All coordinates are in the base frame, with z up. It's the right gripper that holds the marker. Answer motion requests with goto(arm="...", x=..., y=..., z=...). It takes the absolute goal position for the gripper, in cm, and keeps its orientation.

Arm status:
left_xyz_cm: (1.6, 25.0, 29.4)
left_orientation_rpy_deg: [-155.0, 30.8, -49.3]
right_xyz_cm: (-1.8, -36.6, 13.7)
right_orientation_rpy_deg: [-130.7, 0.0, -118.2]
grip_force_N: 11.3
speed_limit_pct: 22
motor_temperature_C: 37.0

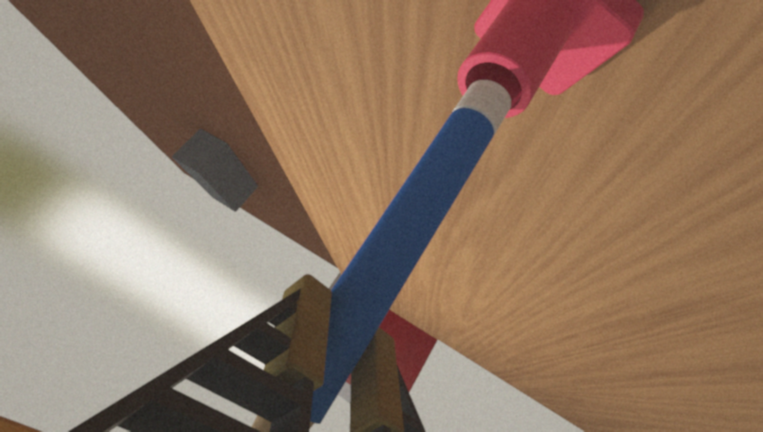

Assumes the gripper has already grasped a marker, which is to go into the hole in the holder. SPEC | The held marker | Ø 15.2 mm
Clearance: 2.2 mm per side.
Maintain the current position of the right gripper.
goto(arm="right", x=-1.8, y=-36.6, z=13.7)

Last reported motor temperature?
37.0 C
